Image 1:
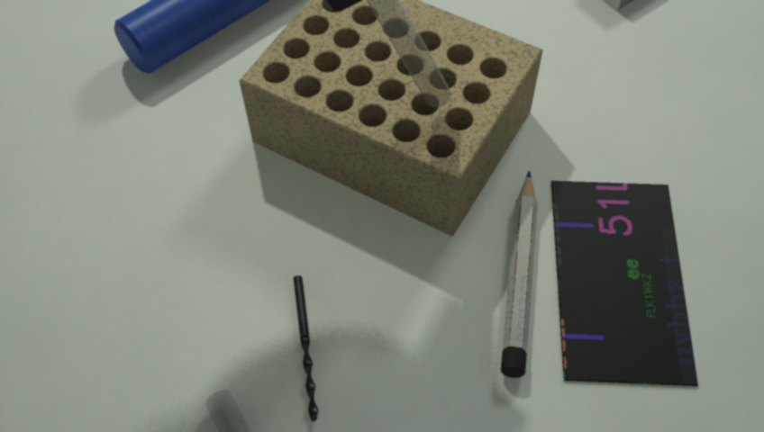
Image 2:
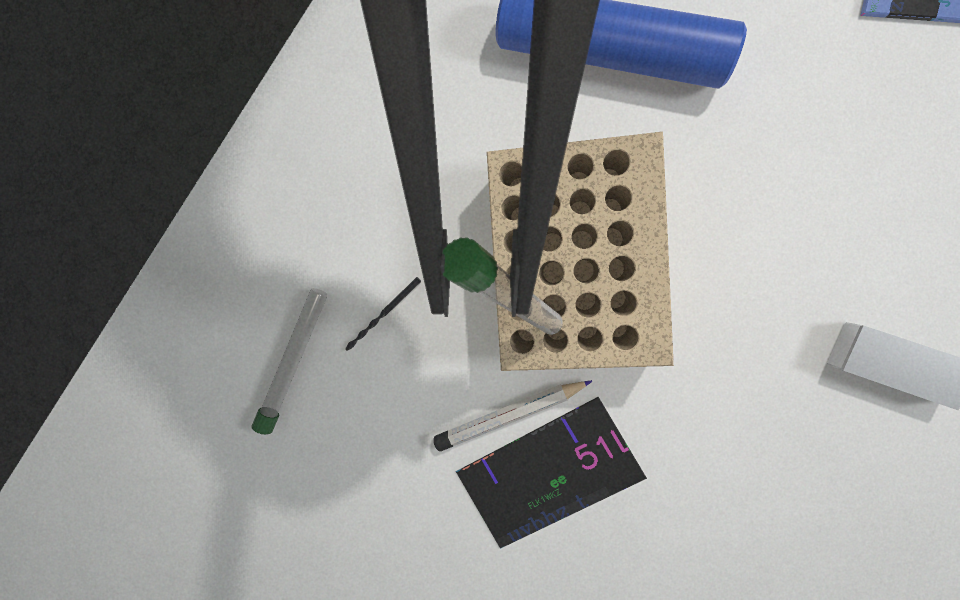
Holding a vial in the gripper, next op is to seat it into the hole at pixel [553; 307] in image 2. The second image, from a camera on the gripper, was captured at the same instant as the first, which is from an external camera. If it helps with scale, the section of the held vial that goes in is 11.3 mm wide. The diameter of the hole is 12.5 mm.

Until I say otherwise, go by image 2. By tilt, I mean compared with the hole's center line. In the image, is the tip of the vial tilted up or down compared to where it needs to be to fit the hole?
down

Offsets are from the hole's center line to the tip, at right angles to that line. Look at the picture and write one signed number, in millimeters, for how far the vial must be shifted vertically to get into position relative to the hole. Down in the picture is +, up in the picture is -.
-7 mm

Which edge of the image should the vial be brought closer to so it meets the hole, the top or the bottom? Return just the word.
top

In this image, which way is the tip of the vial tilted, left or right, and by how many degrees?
Right, 14 degrees
